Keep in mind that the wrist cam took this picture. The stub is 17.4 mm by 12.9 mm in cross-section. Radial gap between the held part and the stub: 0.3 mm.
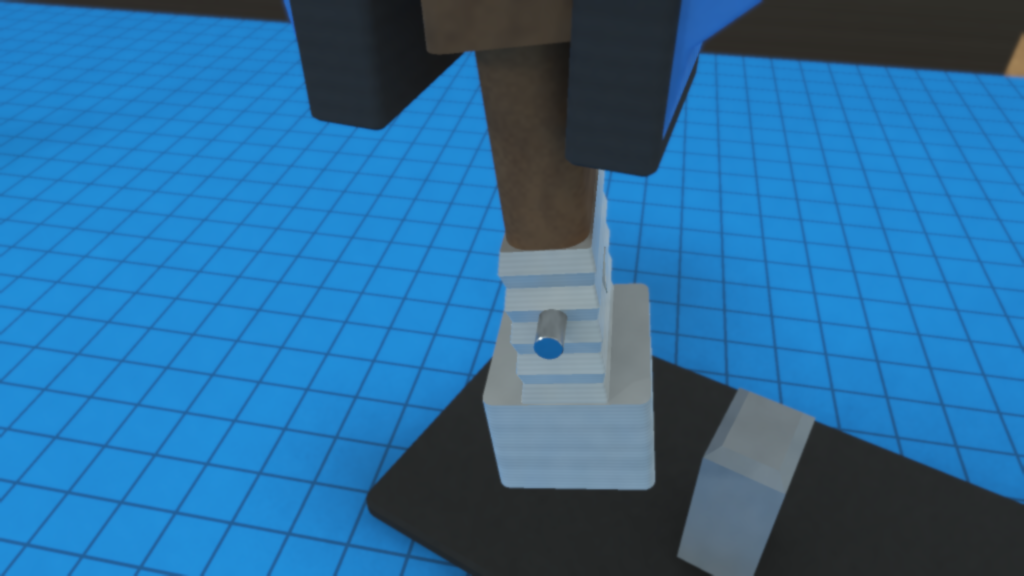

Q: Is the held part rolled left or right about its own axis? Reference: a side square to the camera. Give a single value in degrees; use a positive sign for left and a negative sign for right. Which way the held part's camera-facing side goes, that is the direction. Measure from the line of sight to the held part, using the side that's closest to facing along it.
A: 9
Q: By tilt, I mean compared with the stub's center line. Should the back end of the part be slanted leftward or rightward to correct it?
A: It should be slanted rightward.
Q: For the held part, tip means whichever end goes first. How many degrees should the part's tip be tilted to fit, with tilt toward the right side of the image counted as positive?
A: -9°
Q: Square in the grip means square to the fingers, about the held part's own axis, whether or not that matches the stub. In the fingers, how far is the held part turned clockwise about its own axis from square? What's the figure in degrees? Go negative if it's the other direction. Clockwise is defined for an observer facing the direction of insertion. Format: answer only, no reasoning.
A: -12
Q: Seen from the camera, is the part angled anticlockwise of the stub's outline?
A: Yes
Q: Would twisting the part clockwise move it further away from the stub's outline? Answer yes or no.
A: No
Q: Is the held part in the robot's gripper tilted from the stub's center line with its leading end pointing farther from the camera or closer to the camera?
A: closer
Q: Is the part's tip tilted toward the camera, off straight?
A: Yes.
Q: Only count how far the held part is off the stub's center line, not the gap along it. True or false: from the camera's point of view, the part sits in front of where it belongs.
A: True
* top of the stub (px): (763, 428)
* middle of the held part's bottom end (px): (581, 421)
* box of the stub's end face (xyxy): [722, 391, 803, 470]
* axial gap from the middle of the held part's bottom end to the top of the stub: 3.9 mm
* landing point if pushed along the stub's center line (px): (580, 437)
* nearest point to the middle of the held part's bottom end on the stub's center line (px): (768, 412)
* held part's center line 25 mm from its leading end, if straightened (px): (592, 296)
